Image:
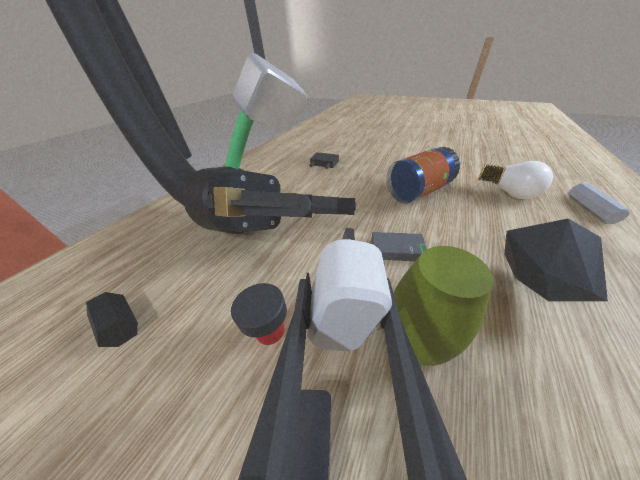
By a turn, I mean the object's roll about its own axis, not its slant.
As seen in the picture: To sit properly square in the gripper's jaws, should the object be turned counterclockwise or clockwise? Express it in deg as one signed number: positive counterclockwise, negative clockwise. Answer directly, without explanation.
15
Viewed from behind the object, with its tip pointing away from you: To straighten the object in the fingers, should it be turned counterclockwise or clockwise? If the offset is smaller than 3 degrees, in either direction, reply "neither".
counterclockwise
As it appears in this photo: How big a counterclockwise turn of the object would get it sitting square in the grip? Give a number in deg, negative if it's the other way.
15
